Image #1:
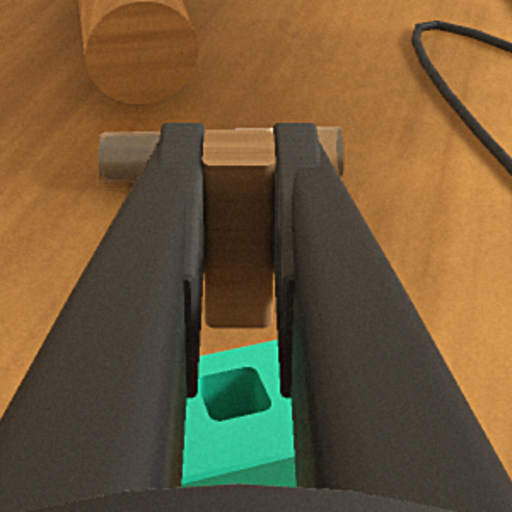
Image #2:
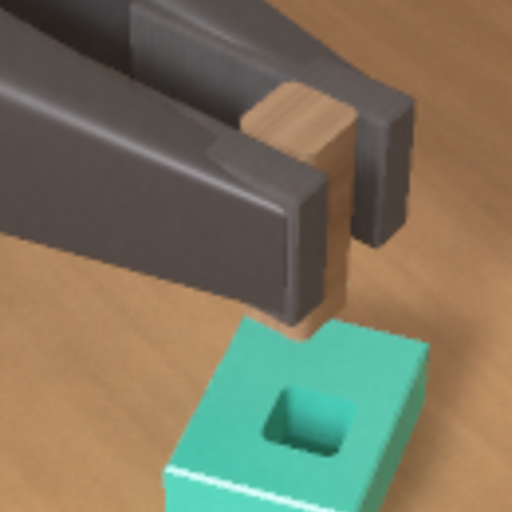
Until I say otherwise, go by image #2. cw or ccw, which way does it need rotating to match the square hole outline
ccw
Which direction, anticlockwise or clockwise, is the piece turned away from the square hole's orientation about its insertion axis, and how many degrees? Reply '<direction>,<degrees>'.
clockwise,17
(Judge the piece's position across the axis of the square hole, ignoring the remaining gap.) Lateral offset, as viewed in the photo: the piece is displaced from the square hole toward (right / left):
Left
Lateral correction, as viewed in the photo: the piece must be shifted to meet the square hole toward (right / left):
Right
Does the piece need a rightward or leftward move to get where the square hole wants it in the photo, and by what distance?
Rightward, 2 mm
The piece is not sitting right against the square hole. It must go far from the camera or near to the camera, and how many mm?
Near to the camera, by 1 mm.
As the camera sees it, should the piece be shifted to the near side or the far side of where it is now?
the near side
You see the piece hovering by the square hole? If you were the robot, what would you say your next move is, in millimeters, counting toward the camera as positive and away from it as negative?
+1 mm
